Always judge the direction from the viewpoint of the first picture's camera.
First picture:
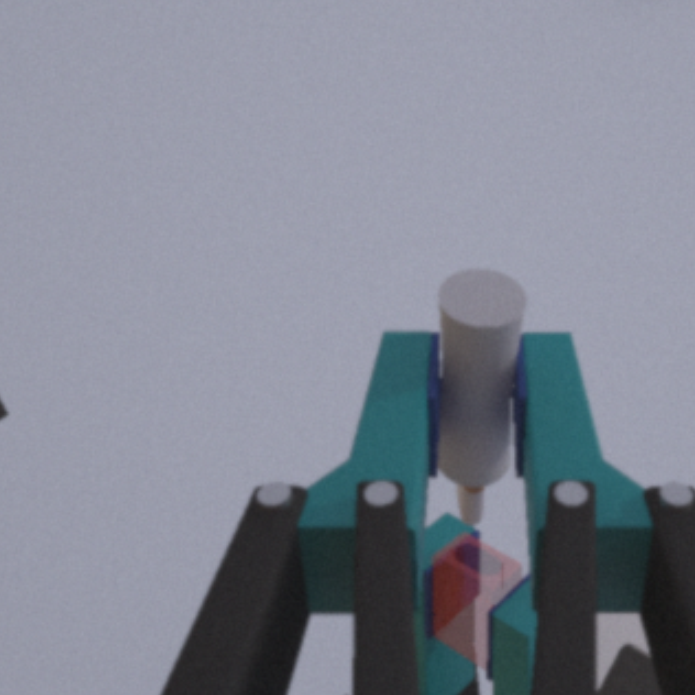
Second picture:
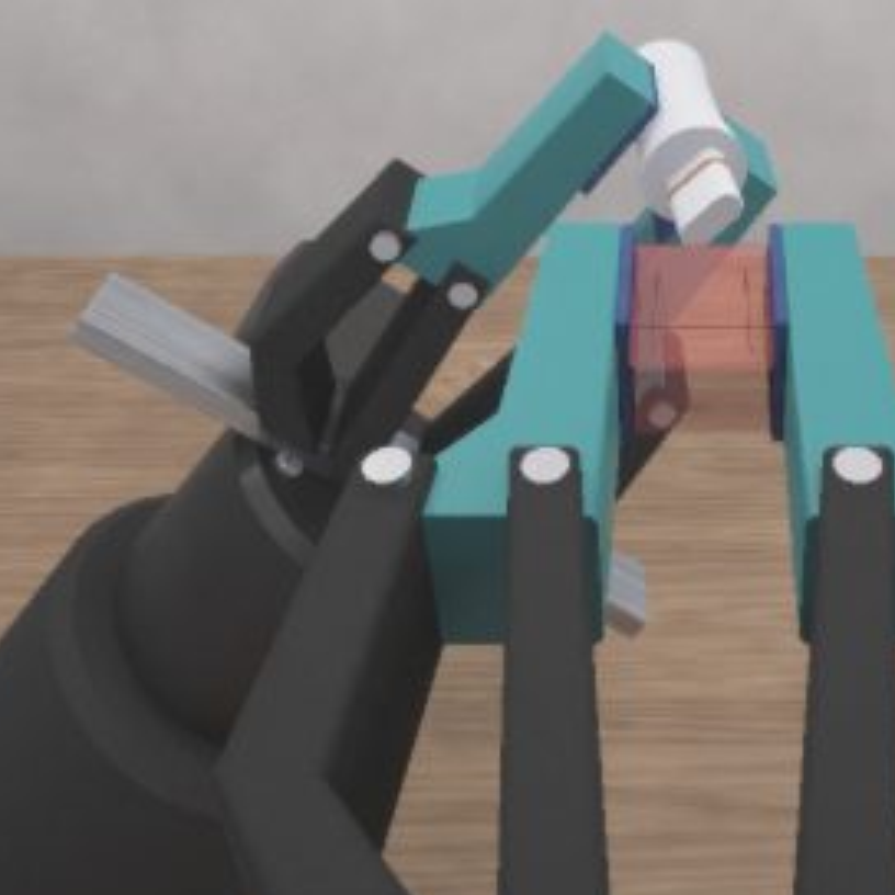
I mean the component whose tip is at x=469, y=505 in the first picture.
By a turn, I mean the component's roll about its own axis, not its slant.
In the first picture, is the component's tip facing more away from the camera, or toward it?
away

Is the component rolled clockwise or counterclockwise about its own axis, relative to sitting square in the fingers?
counterclockwise
